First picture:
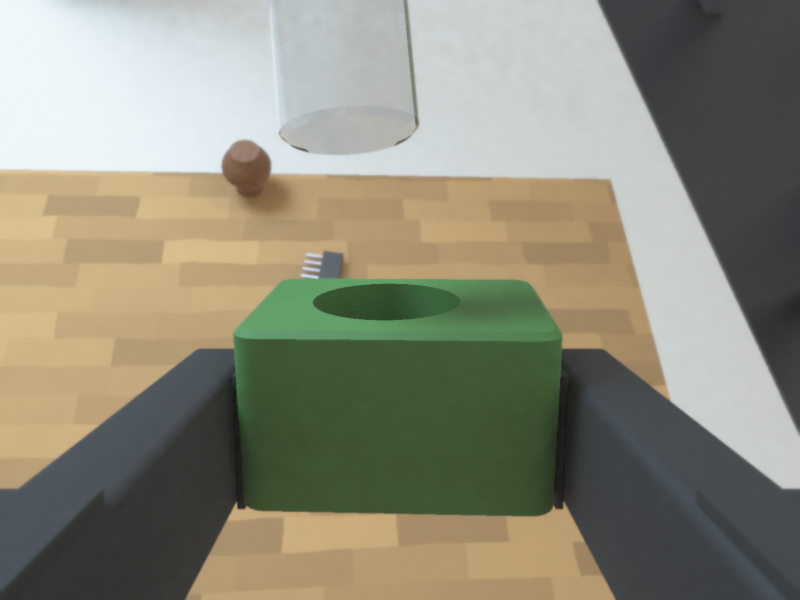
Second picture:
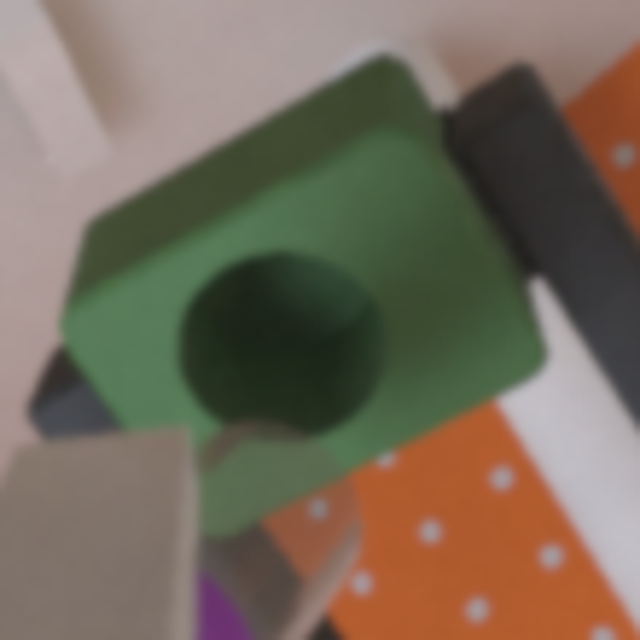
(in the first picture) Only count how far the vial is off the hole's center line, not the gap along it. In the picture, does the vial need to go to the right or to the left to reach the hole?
It needs to go to the right.

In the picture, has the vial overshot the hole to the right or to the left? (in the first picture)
It has overshot to the left.

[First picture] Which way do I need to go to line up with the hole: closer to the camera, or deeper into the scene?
Deeper into the scene.

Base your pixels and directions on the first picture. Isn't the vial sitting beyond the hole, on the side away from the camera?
No

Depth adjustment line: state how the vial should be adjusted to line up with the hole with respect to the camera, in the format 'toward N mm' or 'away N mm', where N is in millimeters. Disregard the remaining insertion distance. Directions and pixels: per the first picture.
away 5 mm

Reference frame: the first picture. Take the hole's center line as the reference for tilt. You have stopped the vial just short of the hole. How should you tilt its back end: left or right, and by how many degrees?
Right, 4°

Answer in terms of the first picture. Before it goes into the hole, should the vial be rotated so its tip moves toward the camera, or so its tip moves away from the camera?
It should be rotated so its tip moves away from the camera.

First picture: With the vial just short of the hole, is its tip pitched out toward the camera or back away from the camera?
Out toward the camera

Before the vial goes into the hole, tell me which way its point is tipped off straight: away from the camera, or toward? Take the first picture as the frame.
Toward
